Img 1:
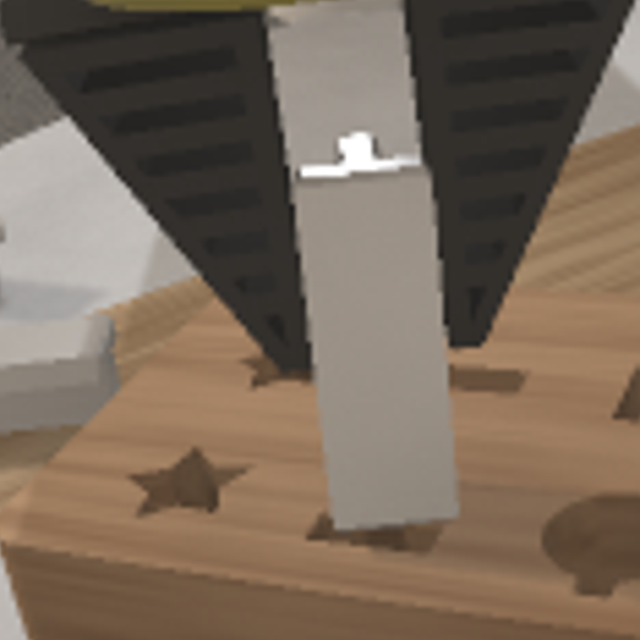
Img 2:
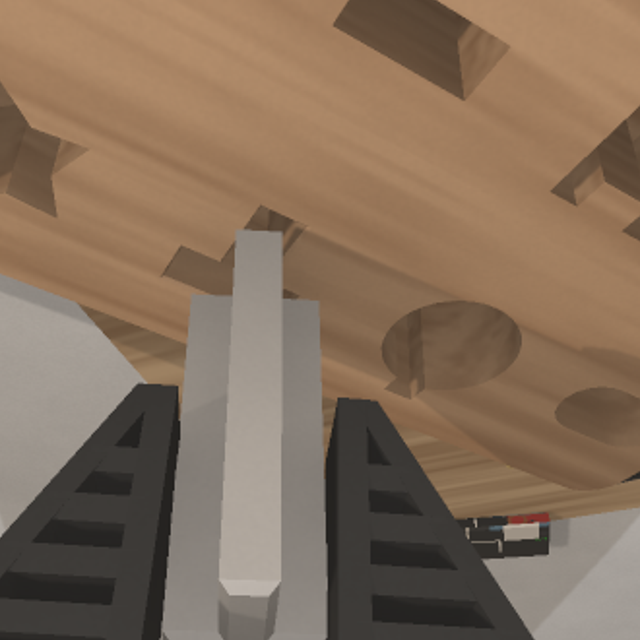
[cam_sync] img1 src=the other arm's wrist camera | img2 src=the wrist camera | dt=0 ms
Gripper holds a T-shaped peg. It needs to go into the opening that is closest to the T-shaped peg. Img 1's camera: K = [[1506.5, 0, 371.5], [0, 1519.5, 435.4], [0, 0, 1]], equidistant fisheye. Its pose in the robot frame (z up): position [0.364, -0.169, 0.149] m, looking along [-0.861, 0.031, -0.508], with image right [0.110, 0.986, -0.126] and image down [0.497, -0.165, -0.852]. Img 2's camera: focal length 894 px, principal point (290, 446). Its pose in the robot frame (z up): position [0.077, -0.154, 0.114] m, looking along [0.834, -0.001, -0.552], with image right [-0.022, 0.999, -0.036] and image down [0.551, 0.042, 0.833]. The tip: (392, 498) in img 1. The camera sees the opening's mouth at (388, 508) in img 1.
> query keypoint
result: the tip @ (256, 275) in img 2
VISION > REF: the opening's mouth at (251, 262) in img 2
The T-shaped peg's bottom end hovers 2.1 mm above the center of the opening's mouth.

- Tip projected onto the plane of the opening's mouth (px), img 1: (394, 509)
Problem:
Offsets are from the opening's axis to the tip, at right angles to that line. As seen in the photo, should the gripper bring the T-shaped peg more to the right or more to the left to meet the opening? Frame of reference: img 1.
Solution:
It should bring it more to the left.
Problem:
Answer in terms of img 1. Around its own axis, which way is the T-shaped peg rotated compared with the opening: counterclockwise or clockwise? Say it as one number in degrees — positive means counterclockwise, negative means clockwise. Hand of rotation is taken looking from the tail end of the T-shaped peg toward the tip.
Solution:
+25.6
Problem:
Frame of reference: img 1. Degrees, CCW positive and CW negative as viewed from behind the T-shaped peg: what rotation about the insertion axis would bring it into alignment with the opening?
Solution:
-25.6°
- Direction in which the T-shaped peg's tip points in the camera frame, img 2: [0.00, -0.81, 0.59]
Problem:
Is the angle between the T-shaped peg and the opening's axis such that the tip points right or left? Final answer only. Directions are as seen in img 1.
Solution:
Left
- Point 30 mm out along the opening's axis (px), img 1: (363, 334)
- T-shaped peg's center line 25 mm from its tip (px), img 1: (377, 349)
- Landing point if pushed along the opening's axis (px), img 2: (257, 265)
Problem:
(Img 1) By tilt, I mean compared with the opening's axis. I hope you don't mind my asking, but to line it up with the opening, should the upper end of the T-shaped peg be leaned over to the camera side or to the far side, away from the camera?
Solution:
Camera side
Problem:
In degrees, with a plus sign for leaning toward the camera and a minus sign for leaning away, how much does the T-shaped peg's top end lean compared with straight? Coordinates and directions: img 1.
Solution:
-2.7°
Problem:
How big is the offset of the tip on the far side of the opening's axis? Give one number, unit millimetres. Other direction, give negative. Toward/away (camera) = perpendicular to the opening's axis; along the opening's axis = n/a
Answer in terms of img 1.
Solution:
-1
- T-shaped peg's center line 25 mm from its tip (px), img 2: (252, 412)
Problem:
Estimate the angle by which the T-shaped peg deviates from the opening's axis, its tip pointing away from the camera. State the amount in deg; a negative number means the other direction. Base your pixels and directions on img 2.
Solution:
+2.7
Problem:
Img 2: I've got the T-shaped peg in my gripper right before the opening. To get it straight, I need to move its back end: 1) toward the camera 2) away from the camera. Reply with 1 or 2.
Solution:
2
